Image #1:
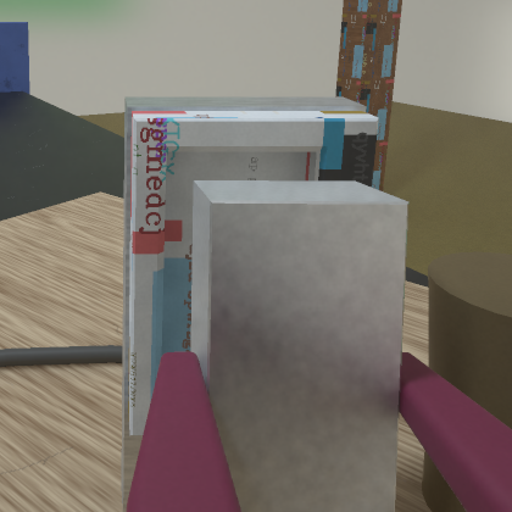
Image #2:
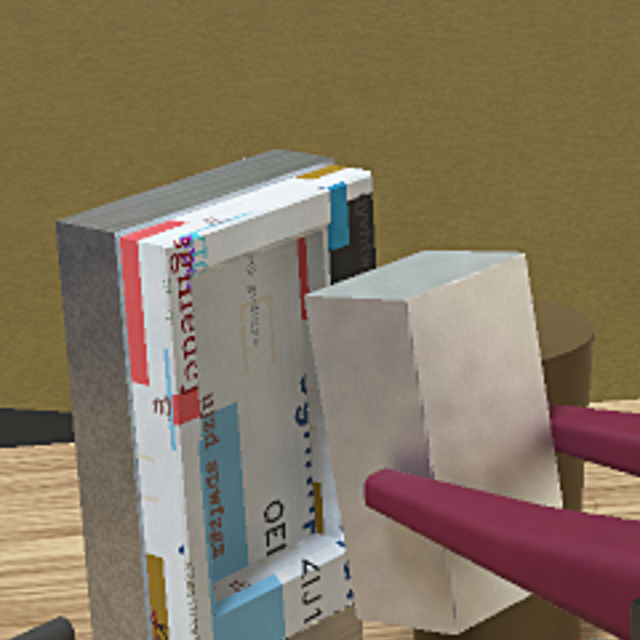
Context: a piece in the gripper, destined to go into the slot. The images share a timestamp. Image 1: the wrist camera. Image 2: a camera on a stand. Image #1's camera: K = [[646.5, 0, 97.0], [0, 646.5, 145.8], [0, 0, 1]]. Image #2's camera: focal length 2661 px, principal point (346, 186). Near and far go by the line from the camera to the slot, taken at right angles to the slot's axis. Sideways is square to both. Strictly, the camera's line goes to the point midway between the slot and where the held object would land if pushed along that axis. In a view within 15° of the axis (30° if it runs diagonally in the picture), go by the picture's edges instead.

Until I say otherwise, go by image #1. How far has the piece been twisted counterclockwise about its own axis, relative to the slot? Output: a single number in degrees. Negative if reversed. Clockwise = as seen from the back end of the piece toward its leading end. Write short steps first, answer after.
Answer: Across its leading end, its midline runs from (190, 323) to (349, 325)
Matched to the slot, that would run from (190, 323) to (349, 325)
So it's rolled about 0°
Answer: 0

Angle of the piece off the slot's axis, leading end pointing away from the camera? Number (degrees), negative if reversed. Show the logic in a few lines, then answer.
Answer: If it were straight, the piece would be seen about 31° from end-on
It's seen about 24° from end-on
Its back end leans 31 - 24 = 7° closer to the camera, so its leading end points farther from the camera
Answer: 7

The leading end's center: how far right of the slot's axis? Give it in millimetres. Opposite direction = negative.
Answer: 1.8

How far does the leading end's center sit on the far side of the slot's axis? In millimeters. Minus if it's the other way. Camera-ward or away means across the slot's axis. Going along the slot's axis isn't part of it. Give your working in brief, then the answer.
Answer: Image #1: leading end at (269, 324), slot at (236, 277)
Image #2: leading end at (390, 432), slot at (276, 416)
Let g be the gap along the axis, d the offset away from image #1's camera, and s the offset to the right in image #1
s ≈ 1.8 mm
In image #1 it looks 10.6 mm out along the axis: 0.45 g + 0.89 d - 0.01 s = 10.6
In image #2 it looks 19.8 mm out along the axis: 0.76 g + 0.53 d + 0.38 s = 19.8
Solving: g = 26.0 mm, d = -1.2 mm
Answer: -1.2
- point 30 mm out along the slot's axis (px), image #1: (269, 343)
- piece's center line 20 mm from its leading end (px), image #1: (298, 367)
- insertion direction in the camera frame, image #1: [0.00, -0.22, 0.97]
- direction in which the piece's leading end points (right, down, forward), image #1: [0.03, -0.09, 1.00]
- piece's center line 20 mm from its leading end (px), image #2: (477, 440)
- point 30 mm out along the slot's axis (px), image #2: (404, 448)
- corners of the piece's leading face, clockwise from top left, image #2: (302, 295), (424, 250), (472, 559), (355, 618)
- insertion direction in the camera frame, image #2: [-0.75, -0.13, 0.64]
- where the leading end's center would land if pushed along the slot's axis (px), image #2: (278, 404)
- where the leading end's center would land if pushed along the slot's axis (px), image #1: (241, 269)
